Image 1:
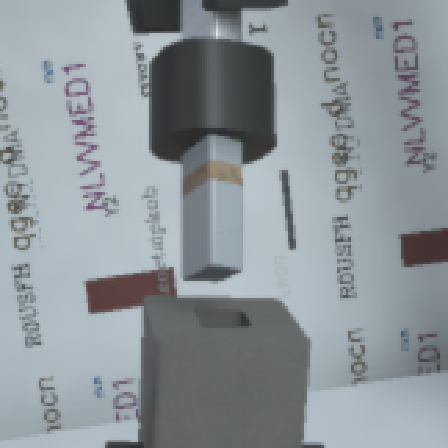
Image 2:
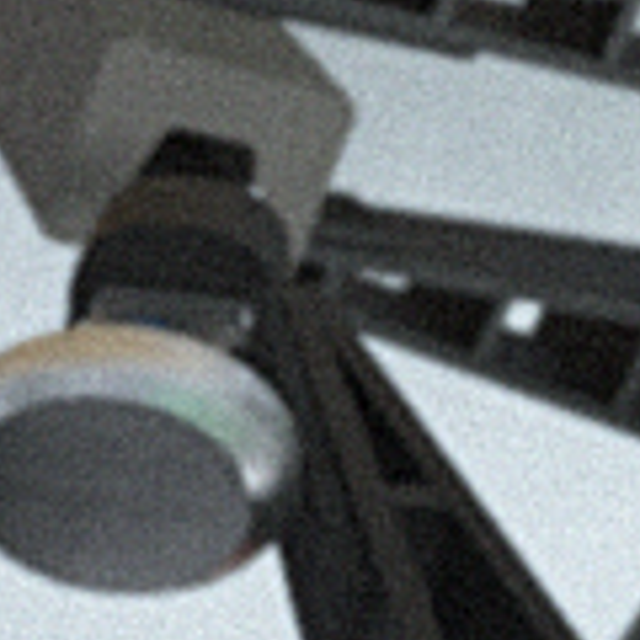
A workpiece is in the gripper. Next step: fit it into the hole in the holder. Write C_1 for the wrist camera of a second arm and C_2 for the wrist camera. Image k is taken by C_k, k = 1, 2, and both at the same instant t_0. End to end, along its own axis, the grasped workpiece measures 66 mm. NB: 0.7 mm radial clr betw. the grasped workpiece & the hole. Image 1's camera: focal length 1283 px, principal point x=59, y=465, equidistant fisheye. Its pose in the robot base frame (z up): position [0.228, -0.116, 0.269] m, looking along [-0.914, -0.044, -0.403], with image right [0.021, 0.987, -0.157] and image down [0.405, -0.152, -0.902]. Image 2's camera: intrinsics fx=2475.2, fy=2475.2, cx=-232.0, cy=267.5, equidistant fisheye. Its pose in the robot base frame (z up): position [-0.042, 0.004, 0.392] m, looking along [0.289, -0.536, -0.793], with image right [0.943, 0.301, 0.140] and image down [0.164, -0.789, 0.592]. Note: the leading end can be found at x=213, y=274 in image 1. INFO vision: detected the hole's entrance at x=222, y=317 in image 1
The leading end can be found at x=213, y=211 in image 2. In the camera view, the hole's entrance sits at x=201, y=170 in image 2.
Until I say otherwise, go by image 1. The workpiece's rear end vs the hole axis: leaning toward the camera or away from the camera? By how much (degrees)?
Away, 25°
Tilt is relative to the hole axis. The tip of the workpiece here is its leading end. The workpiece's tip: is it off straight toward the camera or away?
Toward, by 25°.
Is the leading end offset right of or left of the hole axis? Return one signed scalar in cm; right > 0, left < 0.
-0.15
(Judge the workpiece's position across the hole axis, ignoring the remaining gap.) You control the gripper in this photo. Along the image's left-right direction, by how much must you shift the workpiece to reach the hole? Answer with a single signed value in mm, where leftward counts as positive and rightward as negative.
-1.5 mm
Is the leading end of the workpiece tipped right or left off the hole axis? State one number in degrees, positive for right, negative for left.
3
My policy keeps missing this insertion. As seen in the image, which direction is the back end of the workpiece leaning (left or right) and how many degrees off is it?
Left, 3 degrees
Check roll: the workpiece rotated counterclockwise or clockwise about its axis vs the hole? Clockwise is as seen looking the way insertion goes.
Counterclockwise
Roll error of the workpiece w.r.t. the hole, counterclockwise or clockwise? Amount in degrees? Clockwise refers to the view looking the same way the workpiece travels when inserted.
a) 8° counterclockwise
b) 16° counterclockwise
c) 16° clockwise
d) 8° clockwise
b
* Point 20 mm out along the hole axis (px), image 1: x=228, y=174
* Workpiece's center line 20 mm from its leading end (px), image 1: x=212, y=136
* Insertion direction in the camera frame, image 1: [-0.01, 0.94, 0.35]
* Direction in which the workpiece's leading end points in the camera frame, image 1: [-0.02, 1.00, -0.07]
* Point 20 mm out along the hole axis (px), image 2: x=267, y=264
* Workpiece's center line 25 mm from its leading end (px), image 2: x=180, y=299
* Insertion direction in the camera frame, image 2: [-0.13, -0.44, 0.89]
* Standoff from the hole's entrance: 0.61 cm
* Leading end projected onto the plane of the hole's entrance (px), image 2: x=194, y=183
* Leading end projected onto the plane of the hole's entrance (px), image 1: x=211, y=317
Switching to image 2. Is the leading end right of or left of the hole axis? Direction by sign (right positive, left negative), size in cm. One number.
-0.05
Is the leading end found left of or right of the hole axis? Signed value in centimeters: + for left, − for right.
0.05
